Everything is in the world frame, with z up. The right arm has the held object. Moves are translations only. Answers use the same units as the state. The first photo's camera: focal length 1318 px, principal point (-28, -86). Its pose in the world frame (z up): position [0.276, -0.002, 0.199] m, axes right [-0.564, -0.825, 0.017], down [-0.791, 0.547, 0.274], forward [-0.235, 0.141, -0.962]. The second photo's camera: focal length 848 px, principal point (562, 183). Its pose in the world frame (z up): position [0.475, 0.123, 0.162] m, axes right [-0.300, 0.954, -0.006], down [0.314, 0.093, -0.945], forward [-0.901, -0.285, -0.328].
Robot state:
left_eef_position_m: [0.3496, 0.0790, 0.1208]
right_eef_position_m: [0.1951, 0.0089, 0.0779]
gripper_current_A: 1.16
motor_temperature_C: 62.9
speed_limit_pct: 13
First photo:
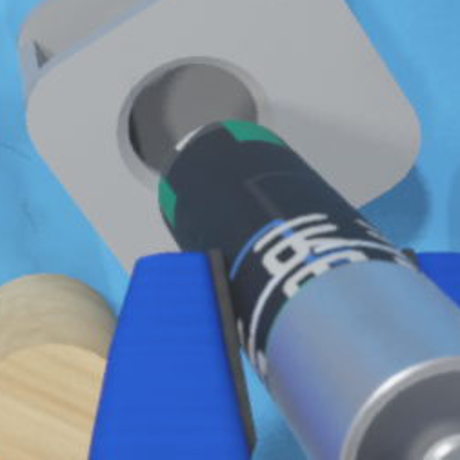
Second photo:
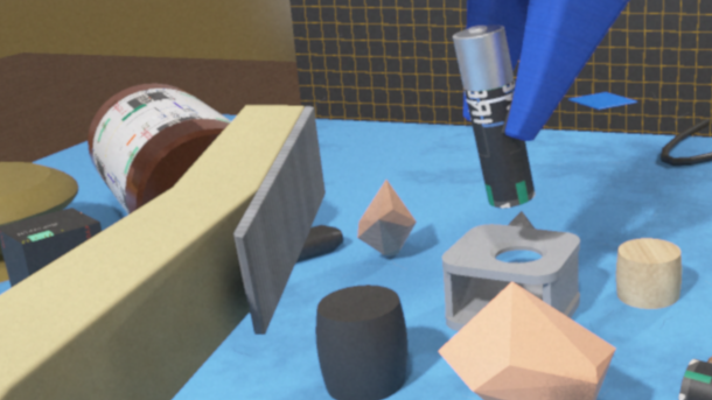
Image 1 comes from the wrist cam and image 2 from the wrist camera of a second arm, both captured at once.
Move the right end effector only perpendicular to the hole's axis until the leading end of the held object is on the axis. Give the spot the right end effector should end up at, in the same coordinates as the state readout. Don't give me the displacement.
[0.1932, 0.0103, 0.0779]
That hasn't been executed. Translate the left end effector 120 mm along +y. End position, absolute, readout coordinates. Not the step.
[0.3496, 0.1990, 0.1208]
